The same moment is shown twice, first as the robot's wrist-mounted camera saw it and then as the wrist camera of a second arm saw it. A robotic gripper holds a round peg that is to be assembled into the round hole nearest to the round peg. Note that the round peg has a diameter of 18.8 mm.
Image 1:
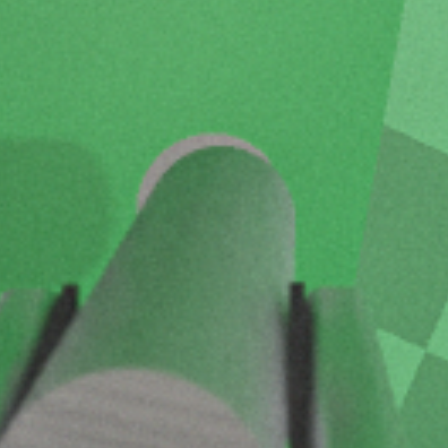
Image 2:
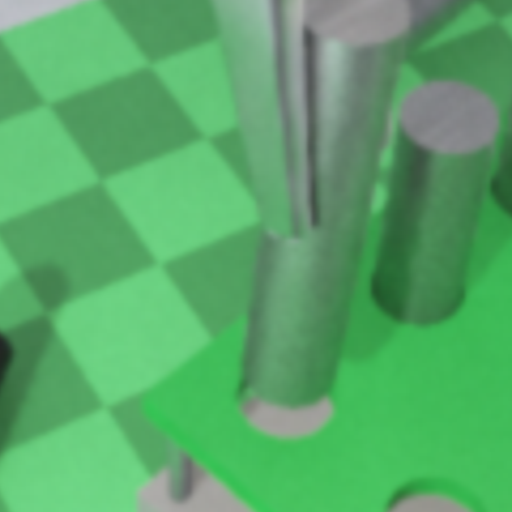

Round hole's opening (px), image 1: (211, 208)
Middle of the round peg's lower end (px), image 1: (220, 221)
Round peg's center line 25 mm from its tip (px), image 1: (206, 269)
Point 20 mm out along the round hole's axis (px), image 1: (217, 241)
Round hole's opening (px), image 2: (286, 395)
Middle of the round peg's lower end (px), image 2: (288, 370)
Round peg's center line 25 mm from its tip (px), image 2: (303, 283)
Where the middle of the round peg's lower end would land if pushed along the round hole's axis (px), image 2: (285, 399)
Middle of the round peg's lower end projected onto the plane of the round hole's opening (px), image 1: (217, 205)
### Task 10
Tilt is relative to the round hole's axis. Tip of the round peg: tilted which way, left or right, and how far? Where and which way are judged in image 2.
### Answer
3° to the left
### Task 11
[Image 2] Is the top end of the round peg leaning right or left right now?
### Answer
Right
